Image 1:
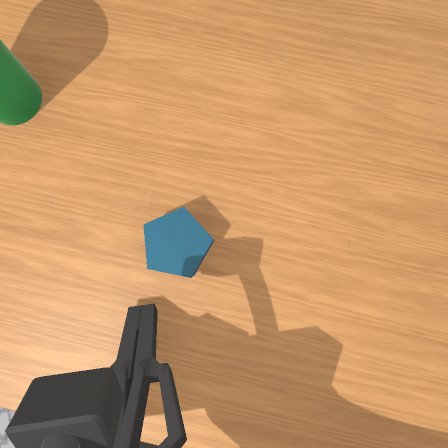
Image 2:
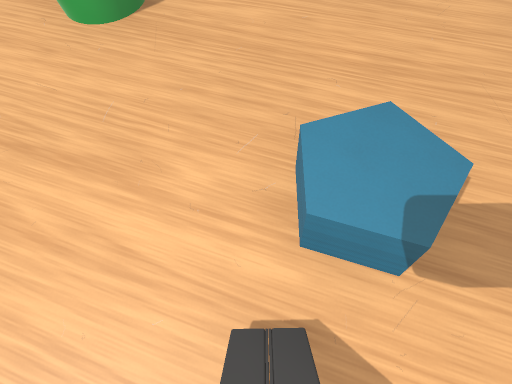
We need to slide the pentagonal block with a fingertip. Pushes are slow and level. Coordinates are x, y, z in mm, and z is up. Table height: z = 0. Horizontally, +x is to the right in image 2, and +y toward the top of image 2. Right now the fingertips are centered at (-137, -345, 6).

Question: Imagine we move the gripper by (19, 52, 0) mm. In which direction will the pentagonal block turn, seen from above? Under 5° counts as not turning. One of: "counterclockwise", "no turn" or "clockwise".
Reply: clockwise

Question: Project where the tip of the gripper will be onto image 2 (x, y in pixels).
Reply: (316, 192)

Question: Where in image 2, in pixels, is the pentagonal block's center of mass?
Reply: (368, 186)
